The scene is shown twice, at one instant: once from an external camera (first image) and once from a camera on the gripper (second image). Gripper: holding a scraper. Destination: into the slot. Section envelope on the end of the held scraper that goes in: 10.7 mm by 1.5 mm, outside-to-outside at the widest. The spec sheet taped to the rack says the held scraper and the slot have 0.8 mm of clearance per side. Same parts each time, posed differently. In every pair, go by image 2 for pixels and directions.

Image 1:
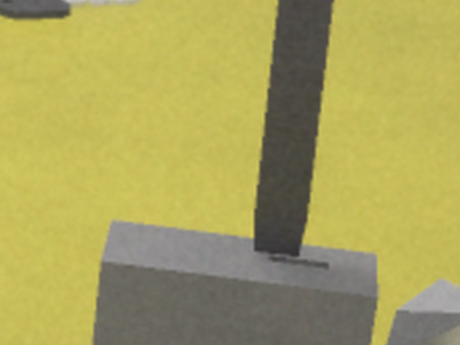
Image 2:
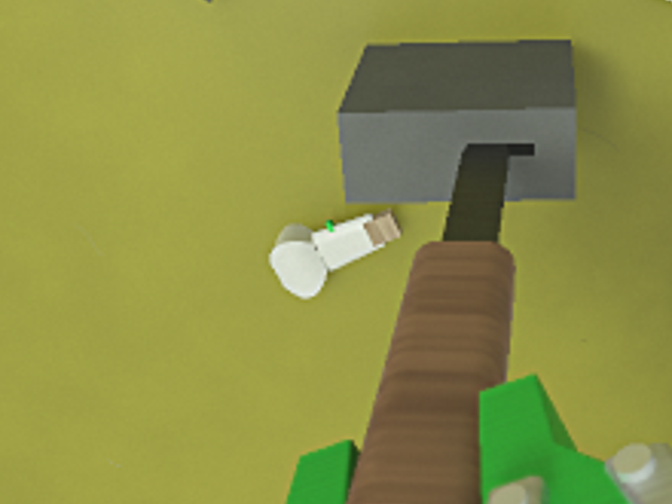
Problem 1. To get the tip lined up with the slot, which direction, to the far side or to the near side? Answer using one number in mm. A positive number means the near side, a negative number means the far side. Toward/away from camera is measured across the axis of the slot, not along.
-1.0
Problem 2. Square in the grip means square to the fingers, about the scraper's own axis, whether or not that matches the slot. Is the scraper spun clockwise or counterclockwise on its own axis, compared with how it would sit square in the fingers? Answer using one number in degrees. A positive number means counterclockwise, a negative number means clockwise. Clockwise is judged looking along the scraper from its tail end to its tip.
-24
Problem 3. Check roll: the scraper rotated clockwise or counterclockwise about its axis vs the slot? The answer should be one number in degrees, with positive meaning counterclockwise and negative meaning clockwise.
-2
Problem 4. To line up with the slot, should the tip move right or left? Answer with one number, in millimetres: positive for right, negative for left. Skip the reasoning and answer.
4.7
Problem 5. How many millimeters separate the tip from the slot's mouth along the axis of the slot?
0.5 mm

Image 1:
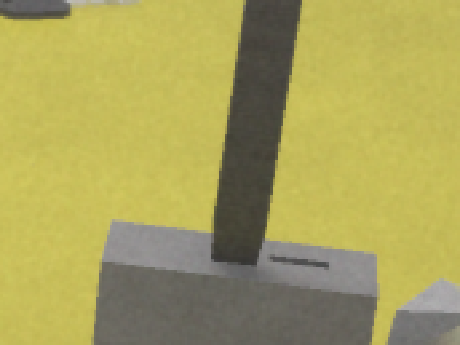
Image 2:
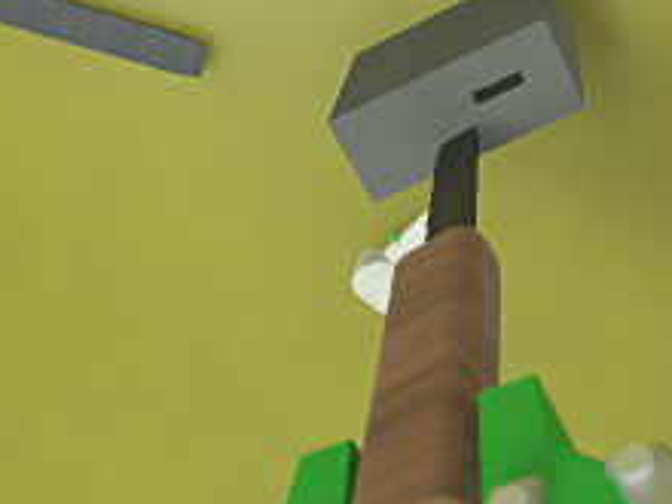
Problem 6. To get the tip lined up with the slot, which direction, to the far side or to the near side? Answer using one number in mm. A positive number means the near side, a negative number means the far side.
11.9
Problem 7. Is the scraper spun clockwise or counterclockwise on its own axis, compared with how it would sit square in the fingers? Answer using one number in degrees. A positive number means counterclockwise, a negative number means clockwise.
8
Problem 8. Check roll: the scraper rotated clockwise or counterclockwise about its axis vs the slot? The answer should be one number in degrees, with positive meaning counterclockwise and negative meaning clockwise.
6
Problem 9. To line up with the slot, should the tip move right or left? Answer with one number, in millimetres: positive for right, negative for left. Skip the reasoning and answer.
7.7
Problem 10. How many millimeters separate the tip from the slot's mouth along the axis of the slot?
0.5 mm

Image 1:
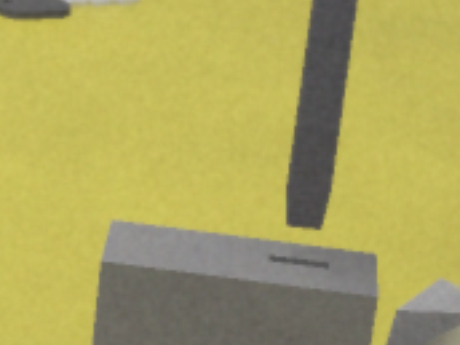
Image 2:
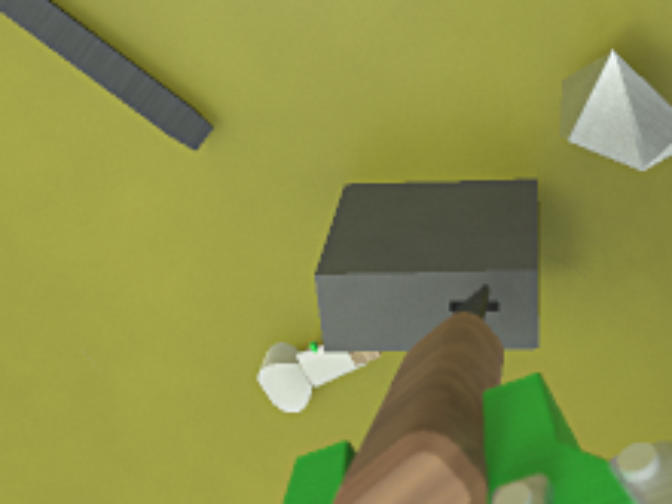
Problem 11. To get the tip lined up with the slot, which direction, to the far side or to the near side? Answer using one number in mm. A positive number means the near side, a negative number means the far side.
-5.6
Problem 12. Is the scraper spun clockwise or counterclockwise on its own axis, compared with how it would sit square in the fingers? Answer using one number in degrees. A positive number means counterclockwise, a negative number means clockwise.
18
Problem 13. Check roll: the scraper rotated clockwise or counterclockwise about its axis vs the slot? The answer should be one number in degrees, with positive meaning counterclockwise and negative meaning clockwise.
38
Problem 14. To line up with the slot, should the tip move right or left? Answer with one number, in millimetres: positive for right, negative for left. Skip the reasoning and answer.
0.5
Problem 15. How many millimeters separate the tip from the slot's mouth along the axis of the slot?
5.1 mm
